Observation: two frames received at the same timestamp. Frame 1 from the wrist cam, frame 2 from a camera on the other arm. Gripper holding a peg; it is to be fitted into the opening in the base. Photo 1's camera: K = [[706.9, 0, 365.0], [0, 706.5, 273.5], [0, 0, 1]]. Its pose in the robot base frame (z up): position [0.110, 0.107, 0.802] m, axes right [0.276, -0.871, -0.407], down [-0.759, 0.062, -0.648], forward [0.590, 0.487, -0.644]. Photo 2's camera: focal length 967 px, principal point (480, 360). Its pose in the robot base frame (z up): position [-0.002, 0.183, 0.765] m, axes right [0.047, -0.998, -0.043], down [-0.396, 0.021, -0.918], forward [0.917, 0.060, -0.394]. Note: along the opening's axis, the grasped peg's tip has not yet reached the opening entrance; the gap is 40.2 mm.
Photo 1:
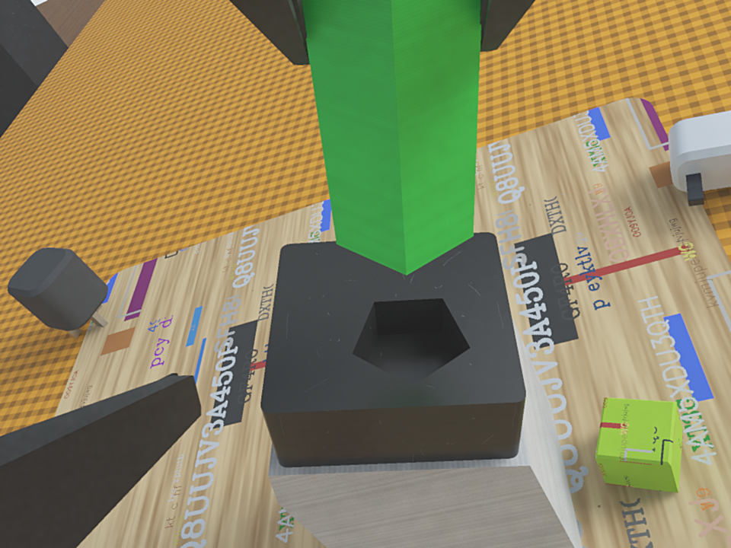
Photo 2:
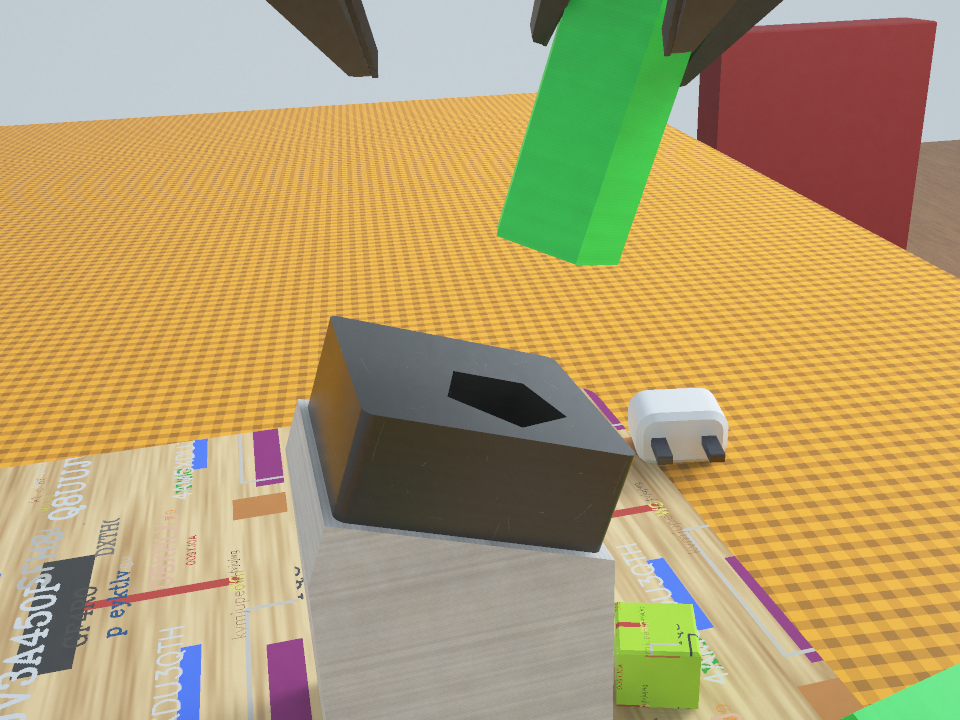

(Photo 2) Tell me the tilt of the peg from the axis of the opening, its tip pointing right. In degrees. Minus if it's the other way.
0
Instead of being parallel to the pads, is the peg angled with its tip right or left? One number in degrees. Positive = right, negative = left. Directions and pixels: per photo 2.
0
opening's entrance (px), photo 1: (410, 336)
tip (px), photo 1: (403, 225)
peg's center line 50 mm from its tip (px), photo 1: (392, 20)
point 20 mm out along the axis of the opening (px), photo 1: (407, 285)
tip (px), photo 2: (551, 244)
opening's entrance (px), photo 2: (502, 398)
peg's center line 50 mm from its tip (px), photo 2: (620, 29)
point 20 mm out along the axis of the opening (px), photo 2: (526, 324)
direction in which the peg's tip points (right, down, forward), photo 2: [-0.28, 0.91, 0.30]
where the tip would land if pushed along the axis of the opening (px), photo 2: (502, 398)
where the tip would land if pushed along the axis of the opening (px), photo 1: (410, 336)
